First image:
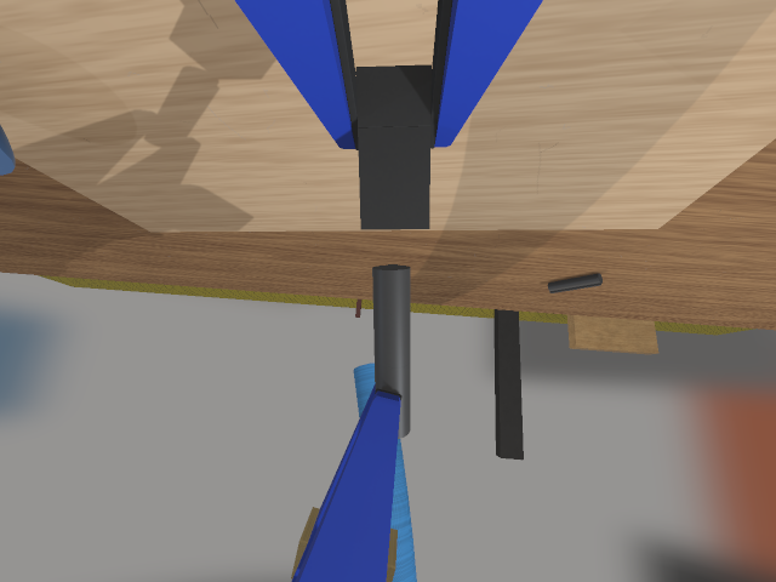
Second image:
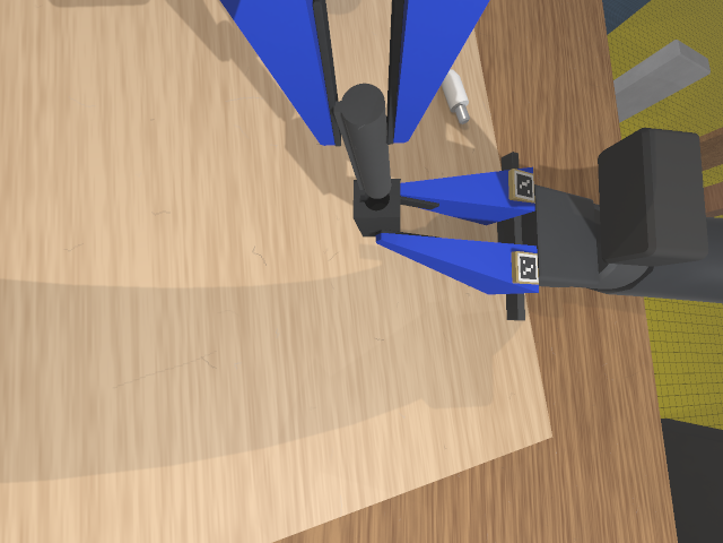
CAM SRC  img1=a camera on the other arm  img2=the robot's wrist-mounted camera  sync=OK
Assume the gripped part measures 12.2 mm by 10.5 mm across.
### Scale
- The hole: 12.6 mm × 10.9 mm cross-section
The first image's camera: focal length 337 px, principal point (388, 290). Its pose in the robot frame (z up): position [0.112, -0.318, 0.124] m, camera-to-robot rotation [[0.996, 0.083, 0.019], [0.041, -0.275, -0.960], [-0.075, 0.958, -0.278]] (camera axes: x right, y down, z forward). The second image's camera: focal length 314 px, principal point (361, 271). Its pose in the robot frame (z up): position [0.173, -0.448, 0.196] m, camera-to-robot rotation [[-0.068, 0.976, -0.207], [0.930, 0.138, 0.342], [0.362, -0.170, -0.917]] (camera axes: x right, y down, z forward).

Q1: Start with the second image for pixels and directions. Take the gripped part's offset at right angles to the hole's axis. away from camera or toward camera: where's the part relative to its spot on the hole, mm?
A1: away from camera, 1 mm

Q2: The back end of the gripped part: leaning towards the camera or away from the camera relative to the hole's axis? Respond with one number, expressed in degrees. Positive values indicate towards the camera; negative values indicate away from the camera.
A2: 0

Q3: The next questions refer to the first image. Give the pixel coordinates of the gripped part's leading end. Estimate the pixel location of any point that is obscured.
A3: (391, 267)

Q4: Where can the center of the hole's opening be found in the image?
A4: (395, 228)

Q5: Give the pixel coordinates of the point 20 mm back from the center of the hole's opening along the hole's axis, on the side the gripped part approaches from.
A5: (396, 300)

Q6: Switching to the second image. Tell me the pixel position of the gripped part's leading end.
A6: (377, 185)

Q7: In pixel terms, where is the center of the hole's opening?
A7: (376, 198)

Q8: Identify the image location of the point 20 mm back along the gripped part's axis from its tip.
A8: (373, 162)

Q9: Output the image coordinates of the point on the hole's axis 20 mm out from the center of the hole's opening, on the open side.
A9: (372, 178)

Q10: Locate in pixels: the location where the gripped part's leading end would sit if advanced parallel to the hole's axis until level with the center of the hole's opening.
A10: (379, 195)

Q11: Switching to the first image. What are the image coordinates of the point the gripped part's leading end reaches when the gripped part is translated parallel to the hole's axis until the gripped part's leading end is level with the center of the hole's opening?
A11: (391, 228)

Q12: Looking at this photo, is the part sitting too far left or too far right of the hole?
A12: It's sitting too far left.

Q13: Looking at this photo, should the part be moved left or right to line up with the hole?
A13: It should be moved right.
